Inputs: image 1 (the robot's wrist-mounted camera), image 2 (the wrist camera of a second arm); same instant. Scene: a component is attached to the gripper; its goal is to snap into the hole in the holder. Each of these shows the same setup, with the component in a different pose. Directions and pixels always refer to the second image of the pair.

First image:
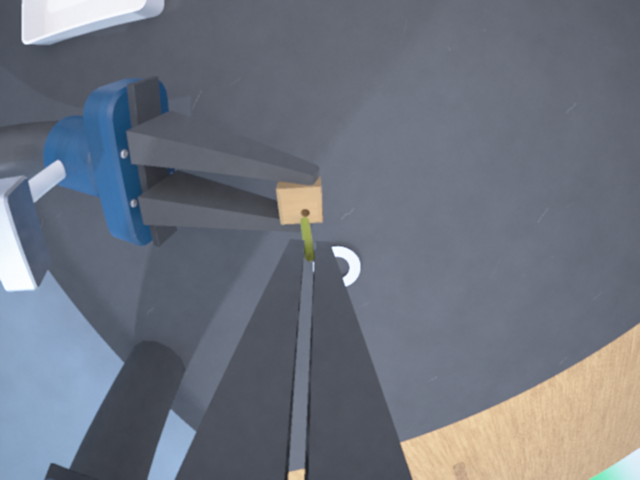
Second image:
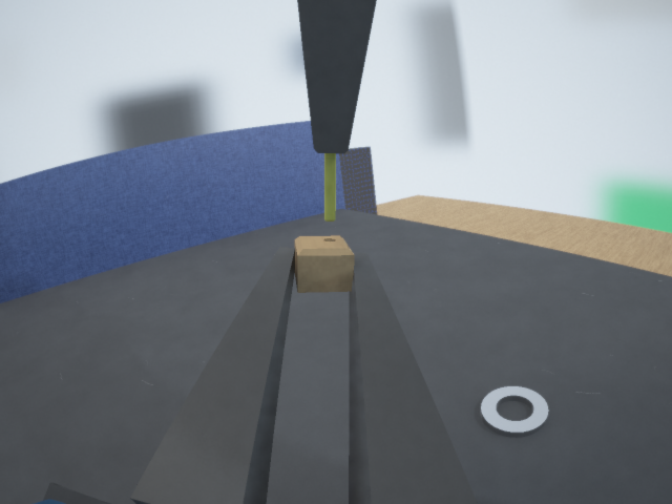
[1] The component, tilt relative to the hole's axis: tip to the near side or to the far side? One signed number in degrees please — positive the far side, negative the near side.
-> -7
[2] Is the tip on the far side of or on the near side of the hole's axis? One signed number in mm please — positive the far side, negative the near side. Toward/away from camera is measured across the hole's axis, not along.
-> 0
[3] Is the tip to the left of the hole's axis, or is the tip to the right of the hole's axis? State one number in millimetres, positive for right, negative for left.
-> 0
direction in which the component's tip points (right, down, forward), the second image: [0.00, 0.98, 0.18]

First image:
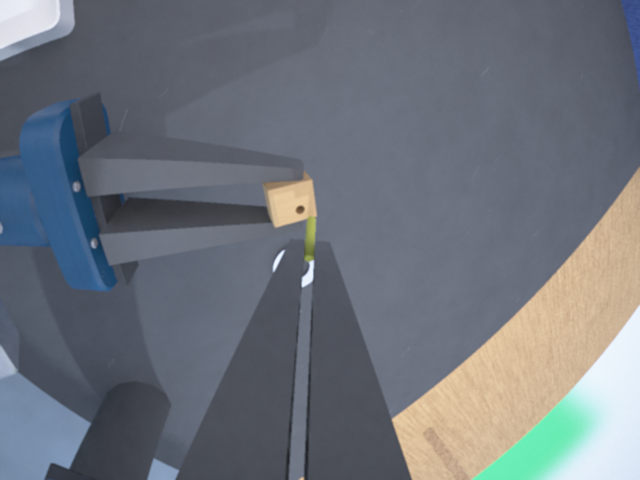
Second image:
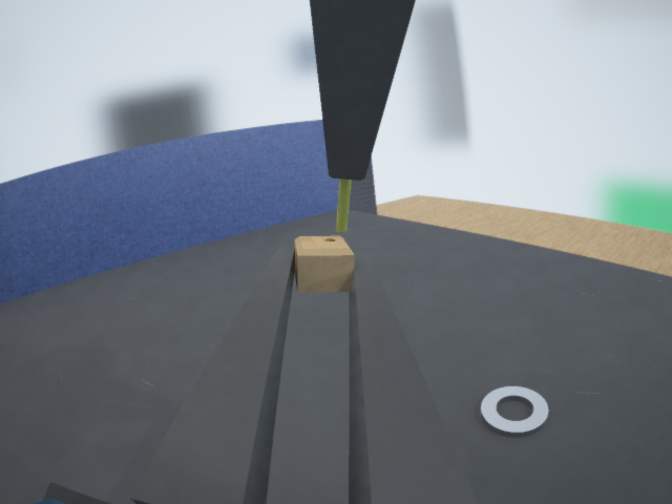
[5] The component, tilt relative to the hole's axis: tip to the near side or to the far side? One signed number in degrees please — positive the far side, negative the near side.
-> 20
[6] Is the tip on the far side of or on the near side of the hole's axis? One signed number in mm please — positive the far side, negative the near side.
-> 5
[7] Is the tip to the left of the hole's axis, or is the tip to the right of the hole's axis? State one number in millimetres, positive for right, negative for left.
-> 4
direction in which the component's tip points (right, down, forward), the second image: [-0.06, 0.80, 0.60]

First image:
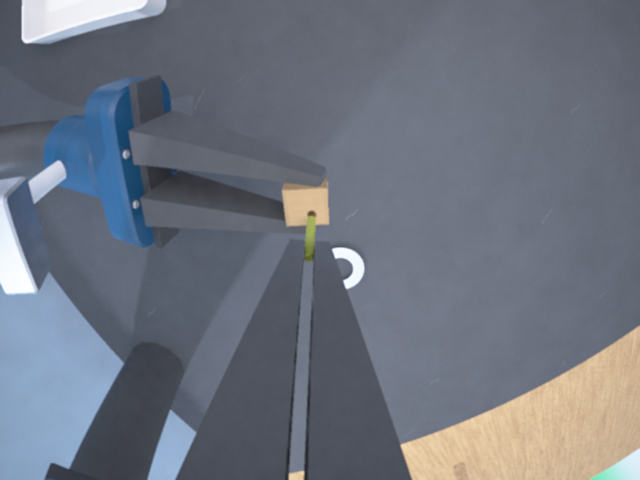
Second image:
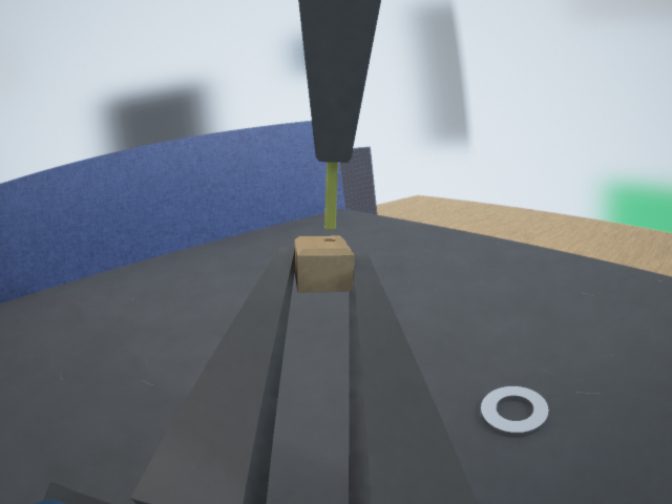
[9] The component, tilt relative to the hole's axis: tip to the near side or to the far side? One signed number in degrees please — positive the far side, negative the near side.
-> 0
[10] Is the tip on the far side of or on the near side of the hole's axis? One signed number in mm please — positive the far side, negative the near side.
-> 0
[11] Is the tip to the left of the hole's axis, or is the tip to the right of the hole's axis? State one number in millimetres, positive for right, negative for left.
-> 0
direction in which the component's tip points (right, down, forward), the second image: [-0.04, 0.96, 0.29]
